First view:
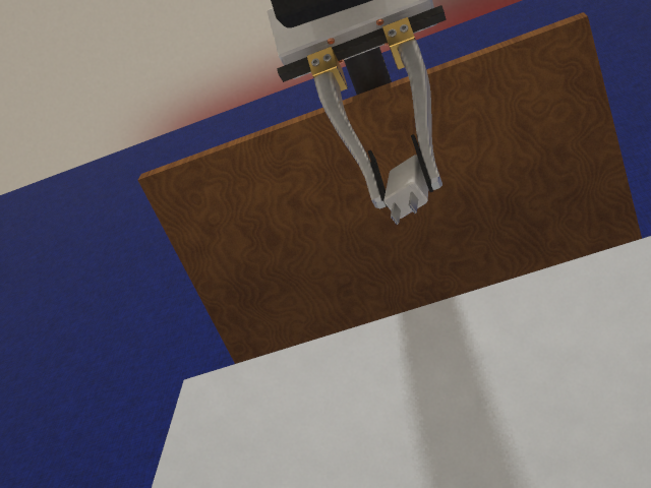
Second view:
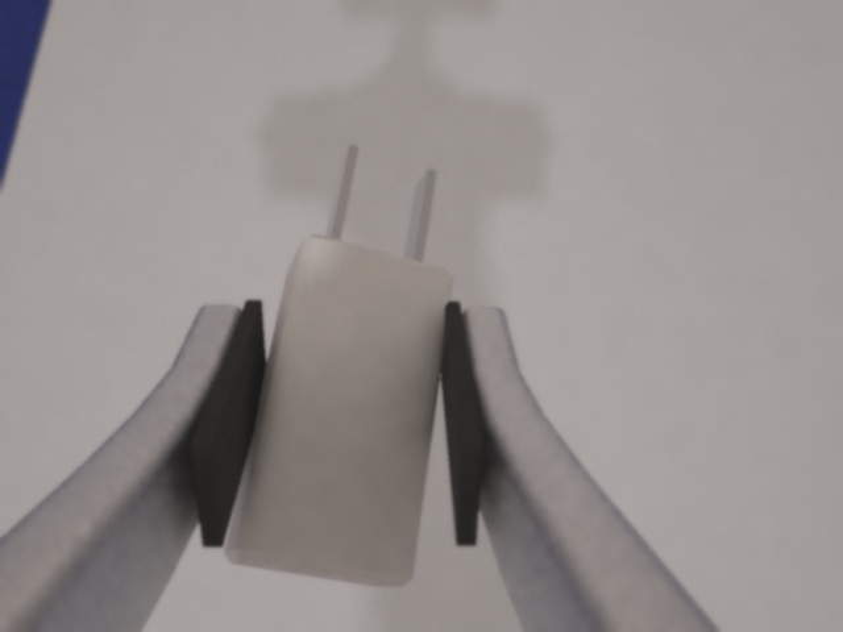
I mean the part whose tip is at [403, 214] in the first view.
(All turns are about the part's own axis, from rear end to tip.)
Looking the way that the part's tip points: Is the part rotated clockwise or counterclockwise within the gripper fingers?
Clockwise
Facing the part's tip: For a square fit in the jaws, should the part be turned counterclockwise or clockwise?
Clockwise
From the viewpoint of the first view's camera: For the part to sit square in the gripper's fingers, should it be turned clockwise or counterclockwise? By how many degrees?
Clockwise, 17°
